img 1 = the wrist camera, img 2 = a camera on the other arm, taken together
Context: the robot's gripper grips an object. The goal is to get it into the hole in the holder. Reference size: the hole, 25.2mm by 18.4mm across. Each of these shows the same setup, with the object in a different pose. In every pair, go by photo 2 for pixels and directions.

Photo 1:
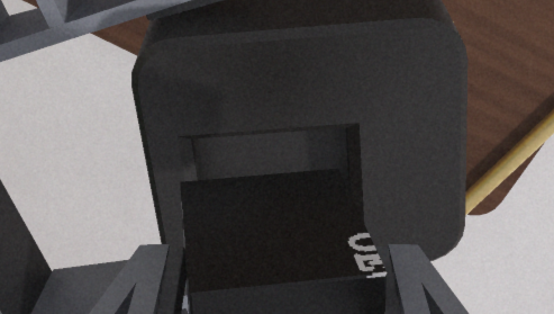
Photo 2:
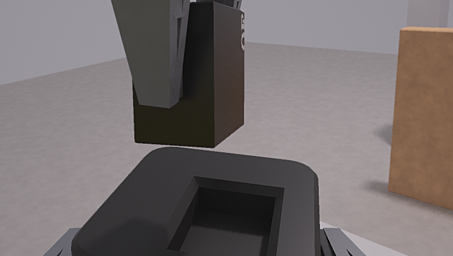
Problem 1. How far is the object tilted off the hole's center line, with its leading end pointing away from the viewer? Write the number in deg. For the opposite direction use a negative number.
-10
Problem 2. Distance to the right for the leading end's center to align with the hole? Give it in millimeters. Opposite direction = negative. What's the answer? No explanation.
7.1
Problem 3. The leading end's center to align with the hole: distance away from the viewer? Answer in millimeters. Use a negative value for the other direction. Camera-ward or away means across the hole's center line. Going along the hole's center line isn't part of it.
-0.3
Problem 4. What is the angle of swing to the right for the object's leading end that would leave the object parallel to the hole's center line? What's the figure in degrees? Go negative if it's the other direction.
-2
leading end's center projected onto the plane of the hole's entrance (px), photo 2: (193, 211)
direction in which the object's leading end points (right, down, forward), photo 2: [0.01, 0.99, 0.15]
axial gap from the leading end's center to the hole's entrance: 17.7 mm

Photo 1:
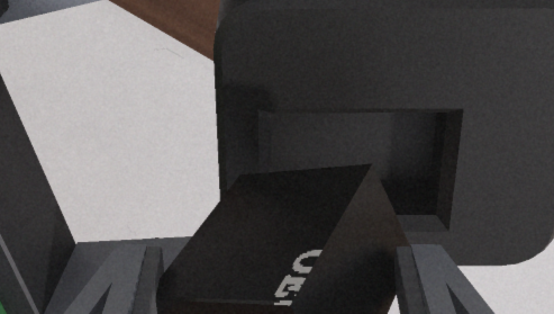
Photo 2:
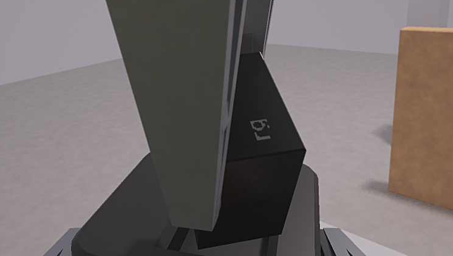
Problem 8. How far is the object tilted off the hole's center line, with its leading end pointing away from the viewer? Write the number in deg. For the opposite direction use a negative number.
27
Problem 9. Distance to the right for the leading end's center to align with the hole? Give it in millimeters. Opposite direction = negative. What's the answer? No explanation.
0.5
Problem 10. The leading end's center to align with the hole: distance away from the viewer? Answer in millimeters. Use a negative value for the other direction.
5.3
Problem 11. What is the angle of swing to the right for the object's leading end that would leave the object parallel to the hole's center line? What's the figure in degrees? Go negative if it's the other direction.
2
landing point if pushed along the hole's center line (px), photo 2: (224, 228)
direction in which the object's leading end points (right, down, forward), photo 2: [-0.02, 0.69, 0.72]
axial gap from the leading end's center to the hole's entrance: 8.4 mm

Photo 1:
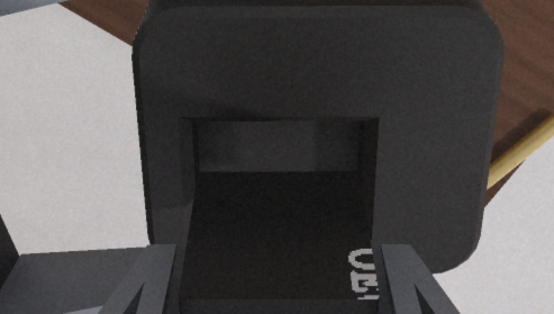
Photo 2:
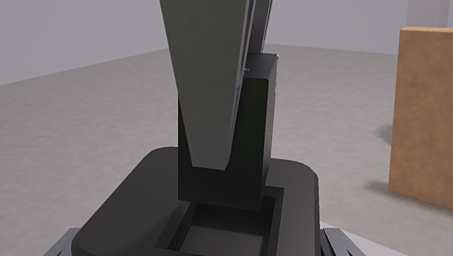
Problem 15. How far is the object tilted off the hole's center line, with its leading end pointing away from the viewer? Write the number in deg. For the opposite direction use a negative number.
0
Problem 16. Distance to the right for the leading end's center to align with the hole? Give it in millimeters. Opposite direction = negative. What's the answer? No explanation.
0.0
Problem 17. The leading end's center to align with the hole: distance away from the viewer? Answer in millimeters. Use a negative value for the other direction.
0.0
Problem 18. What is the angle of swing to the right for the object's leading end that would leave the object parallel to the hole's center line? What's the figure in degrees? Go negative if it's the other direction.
0
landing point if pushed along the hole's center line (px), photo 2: (227, 213)
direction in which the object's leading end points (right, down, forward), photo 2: [-0.02, 0.95, 0.32]
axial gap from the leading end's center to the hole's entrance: 8.1 mm

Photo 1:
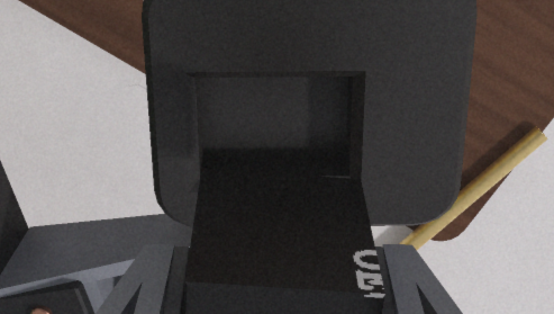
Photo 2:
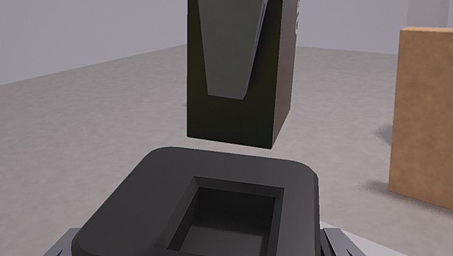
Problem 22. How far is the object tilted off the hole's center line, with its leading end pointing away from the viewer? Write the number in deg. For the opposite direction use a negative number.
0
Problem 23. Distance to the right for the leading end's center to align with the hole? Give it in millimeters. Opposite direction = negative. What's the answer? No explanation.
-2.3
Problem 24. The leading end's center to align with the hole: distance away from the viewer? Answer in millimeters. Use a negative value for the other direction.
0.3
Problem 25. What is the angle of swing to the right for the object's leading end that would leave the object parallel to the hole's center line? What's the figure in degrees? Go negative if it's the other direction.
0
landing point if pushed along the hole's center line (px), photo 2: (238, 215)
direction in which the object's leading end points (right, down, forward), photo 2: [-0.02, 0.95, 0.32]
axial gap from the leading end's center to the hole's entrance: 20.5 mm

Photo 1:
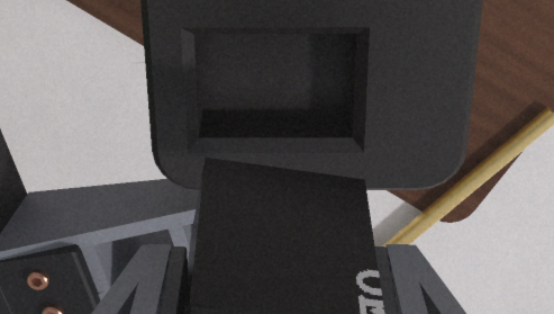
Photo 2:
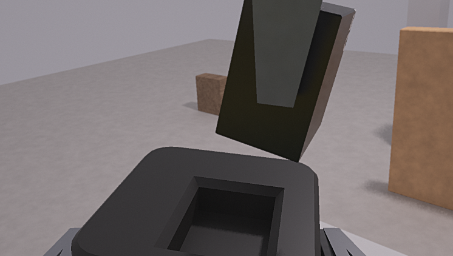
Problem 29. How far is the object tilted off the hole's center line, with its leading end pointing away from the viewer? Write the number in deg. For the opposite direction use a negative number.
1
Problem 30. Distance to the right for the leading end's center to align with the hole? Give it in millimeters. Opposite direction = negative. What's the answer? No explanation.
-7.9
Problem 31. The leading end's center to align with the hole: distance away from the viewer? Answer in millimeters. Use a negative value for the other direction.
0.8
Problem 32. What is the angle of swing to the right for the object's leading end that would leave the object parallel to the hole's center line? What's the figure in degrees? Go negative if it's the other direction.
10
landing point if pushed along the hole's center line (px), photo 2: (265, 219)
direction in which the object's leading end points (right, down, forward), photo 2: [-0.19, 0.92, 0.35]
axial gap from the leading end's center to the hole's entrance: 19.7 mm
